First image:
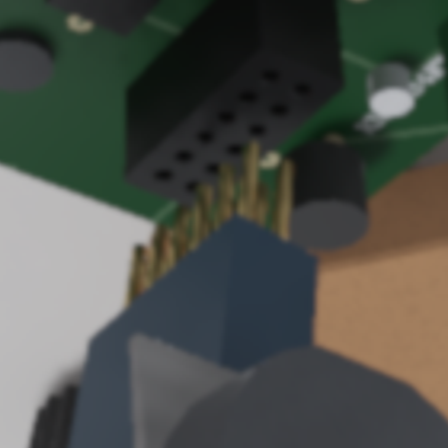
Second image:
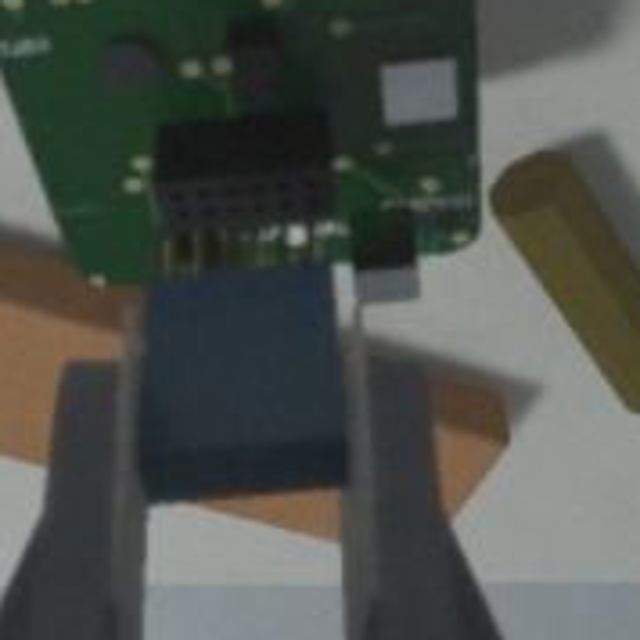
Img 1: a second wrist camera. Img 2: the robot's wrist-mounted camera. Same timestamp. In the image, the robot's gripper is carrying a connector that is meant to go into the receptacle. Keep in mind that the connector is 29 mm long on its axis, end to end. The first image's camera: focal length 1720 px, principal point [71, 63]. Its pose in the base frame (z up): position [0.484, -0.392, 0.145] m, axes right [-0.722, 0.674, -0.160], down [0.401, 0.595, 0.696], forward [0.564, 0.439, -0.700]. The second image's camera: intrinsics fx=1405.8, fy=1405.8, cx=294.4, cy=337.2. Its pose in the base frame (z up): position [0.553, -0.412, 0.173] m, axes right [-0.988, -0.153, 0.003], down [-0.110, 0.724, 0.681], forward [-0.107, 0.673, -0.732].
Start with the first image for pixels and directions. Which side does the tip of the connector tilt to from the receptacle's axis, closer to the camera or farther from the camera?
farther
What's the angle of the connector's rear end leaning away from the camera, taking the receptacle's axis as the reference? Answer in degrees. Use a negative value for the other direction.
-6
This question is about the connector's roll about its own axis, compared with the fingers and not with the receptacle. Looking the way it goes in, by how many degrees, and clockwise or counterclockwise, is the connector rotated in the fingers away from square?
It's rotated 8° counterclockwise away from square.
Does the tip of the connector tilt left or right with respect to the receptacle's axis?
right
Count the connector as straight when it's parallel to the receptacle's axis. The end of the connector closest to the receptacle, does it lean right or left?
It leans right.
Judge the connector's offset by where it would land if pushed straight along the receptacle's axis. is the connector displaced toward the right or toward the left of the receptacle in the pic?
toward the left
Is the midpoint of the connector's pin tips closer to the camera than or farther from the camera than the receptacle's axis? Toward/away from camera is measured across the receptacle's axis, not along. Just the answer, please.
closer
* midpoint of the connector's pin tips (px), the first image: [209, 208]
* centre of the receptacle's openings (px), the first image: [230, 134]
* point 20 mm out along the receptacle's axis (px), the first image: [240, 394]
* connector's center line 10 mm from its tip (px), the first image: [195, 330]
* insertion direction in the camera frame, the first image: [0.03, -0.76, 0.65]
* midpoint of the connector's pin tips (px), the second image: [243, 240]
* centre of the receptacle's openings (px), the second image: [245, 200]
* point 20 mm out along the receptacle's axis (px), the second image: [245, 365]
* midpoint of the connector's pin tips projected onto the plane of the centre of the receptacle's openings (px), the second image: [244, 186]
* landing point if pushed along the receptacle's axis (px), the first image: [207, 124]
